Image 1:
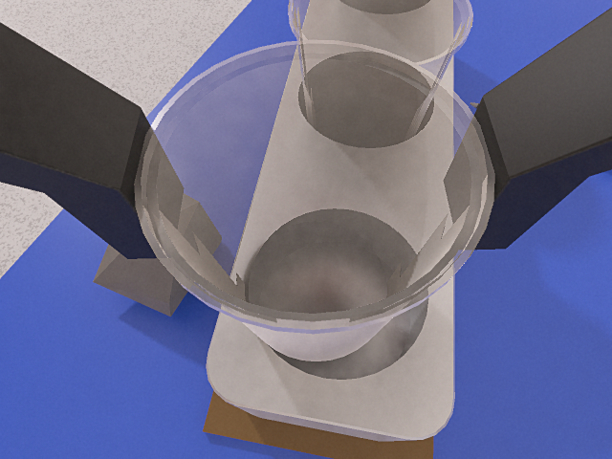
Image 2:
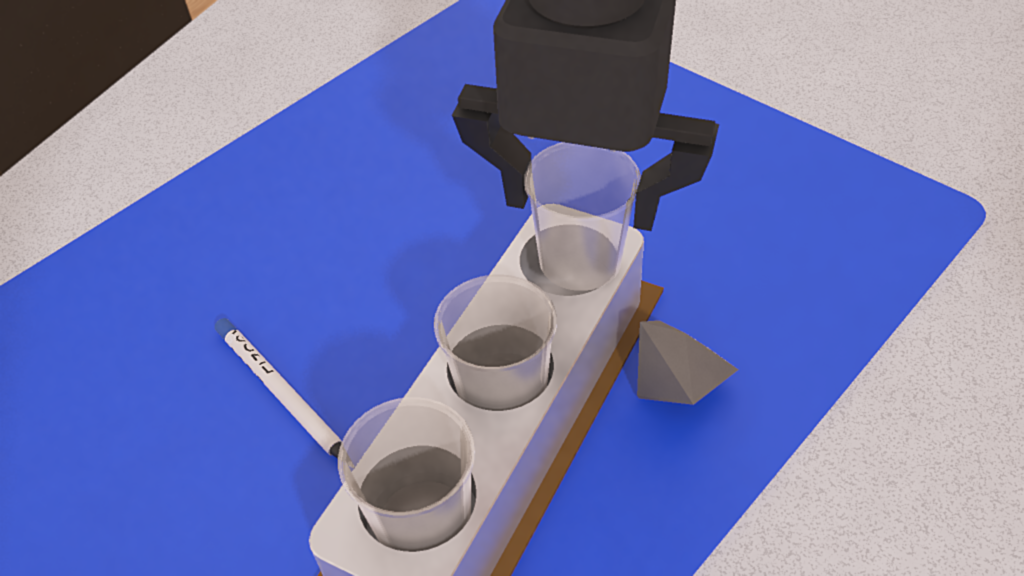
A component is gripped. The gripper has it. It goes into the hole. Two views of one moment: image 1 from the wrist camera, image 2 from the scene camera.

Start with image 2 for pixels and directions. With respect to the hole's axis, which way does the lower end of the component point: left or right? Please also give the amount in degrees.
left, 1°
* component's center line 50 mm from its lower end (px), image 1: x=312, y=170
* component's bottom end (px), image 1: x=315, y=284
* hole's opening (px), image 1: x=337, y=284
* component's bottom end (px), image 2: x=580, y=260
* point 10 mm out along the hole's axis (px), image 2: x=568, y=244
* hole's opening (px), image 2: x=568, y=258
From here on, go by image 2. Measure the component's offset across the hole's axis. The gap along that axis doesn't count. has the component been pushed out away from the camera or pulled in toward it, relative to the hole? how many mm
pulled in toward the camera, 1.5 mm
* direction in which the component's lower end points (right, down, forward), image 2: [0.04, 0.66, 0.75]
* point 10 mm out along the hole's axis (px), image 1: x=340, y=270
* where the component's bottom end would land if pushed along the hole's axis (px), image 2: x=580, y=260
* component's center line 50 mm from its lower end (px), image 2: x=582, y=184
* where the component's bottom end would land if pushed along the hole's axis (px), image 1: x=315, y=285
